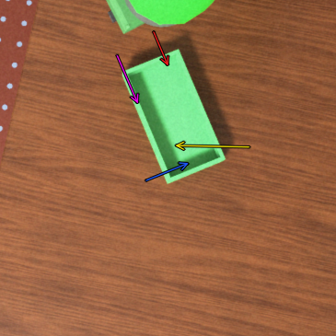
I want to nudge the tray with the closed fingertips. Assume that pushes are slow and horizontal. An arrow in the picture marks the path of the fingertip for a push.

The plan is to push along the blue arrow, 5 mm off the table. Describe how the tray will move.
It slides, and turns counterclockwise by about 20° (seen from above).
